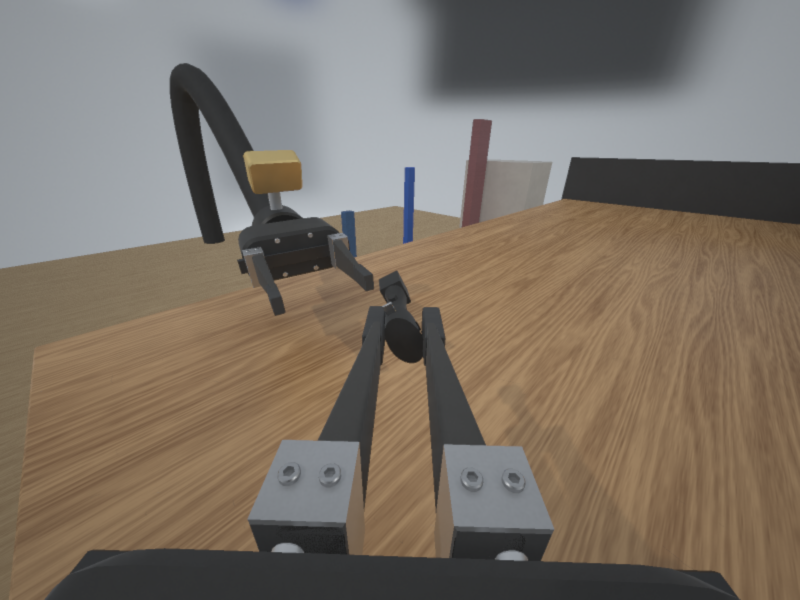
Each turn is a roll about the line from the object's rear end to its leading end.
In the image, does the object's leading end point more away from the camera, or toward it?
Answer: Away
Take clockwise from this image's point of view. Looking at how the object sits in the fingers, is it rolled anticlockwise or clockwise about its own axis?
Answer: Anticlockwise
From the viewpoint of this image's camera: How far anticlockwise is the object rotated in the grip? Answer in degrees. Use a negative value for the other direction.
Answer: 26.3
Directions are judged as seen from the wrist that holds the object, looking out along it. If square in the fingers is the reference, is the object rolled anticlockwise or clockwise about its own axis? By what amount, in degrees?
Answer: Anticlockwise, 26.3°
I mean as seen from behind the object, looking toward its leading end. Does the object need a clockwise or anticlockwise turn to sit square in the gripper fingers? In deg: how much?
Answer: Clockwise, 26.3°
